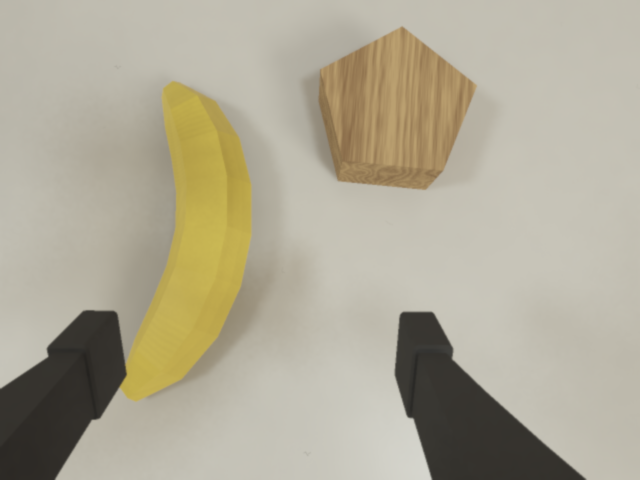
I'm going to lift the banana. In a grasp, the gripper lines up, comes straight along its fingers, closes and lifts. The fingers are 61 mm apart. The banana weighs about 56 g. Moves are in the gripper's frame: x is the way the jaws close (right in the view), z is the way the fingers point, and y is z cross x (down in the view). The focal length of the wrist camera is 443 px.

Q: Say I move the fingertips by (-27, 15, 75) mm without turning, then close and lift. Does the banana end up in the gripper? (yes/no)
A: yes
